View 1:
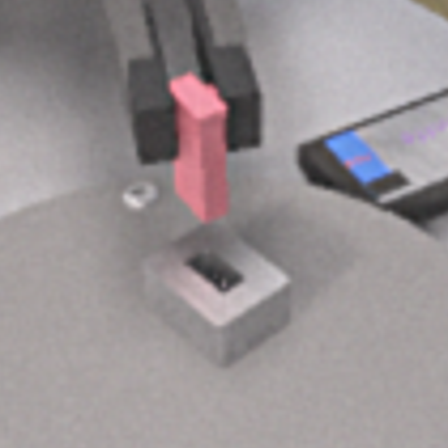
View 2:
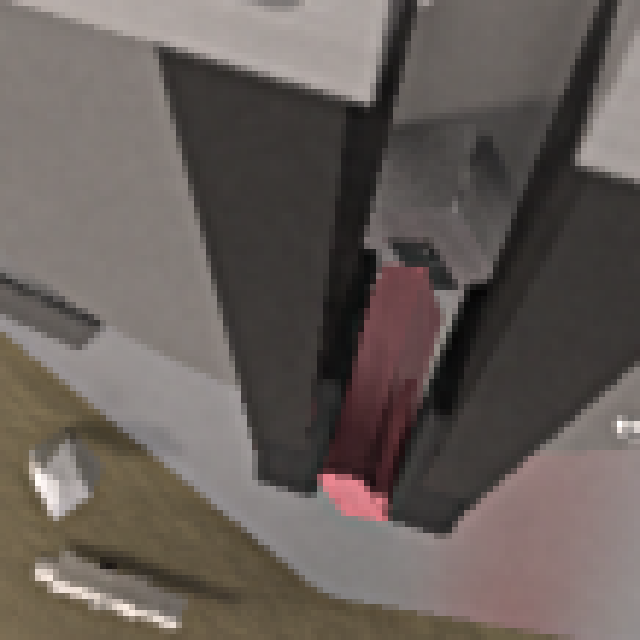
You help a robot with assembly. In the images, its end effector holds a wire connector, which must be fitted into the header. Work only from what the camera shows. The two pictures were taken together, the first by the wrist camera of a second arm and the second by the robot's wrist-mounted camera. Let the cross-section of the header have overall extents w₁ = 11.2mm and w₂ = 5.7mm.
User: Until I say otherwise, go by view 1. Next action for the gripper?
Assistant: Roll the wire connector 9.0° counterclockwise, as seen from its rear end. Shift the wire connector 1.5 mm right and 9.3 mm towards the camera. Then guide it straight in.
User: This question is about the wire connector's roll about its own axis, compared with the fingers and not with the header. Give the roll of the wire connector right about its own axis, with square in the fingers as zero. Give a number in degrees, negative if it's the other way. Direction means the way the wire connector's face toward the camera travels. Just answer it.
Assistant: 20.8
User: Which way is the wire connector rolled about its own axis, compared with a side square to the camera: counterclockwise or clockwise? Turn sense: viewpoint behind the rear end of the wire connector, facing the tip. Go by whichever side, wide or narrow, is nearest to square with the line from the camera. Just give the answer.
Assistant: Counterclockwise
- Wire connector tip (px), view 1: (202, 203)
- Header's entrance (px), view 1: (215, 270)
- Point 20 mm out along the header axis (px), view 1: (210, 188)
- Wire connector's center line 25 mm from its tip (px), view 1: (195, 97)
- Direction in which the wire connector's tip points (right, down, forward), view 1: [0.00, 0.82, 0.57]
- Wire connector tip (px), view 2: (414, 289)
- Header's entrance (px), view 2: (424, 264)
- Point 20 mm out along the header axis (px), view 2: (379, 414)
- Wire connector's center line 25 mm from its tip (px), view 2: (352, 494)
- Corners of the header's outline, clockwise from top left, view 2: (385, 238), (429, 238), (461, 289), (419, 288)
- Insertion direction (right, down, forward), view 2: [0.29, -0.92, 0.25]
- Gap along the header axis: 8.2 mm
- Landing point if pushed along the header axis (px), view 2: (433, 225)
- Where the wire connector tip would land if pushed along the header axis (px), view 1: (204, 236)
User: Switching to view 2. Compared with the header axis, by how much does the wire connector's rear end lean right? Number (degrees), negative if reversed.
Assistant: 0.0
